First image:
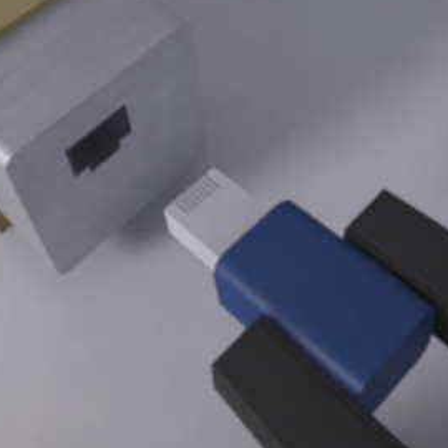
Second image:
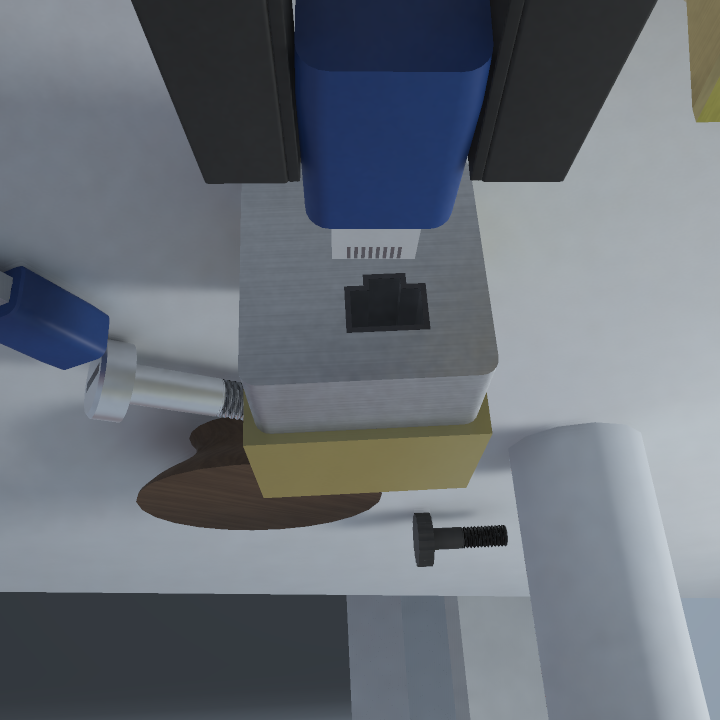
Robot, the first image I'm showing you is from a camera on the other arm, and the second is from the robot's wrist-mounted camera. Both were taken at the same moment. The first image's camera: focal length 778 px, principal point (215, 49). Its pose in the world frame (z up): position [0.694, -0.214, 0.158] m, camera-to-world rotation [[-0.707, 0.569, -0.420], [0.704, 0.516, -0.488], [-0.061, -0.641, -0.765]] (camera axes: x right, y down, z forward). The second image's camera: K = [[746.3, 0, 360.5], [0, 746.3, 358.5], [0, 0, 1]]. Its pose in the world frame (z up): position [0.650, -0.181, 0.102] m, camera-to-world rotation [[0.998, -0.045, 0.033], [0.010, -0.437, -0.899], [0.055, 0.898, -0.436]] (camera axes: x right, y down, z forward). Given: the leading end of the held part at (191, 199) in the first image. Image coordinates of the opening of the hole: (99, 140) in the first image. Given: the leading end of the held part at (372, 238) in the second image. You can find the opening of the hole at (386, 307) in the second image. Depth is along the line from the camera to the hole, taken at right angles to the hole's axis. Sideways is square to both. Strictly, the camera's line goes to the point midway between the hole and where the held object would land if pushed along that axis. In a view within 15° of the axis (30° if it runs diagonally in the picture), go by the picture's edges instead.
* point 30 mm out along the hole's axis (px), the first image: (214, 245)
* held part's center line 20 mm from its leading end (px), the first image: (276, 269)
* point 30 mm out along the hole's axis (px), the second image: (395, 194)
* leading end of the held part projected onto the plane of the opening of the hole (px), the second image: (369, 313)
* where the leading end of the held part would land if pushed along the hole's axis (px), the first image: (111, 128)
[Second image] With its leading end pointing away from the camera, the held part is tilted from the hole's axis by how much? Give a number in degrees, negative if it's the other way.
+7
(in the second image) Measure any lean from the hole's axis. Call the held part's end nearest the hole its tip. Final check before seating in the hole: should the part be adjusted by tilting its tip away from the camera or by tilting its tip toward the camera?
It should be adjusted by tilting its tip 7° toward the camera.
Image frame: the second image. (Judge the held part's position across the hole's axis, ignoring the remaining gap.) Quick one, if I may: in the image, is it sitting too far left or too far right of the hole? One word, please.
left
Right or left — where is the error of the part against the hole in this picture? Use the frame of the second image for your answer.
Left
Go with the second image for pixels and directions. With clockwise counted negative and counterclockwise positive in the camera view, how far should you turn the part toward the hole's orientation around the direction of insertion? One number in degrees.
+2°
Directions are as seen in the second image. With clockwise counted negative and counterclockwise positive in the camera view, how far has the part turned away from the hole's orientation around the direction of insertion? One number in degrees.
-2°
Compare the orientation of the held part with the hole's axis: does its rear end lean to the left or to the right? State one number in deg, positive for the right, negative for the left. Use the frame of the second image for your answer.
+1
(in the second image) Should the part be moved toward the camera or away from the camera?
away from the camera
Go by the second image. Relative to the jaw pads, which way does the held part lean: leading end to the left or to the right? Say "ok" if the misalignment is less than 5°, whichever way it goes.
ok
